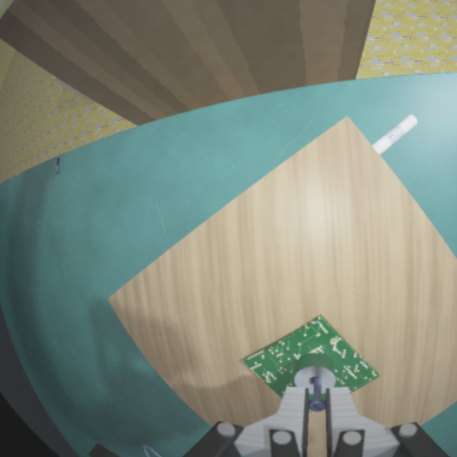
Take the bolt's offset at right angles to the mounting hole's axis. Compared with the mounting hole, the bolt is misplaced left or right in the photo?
Right
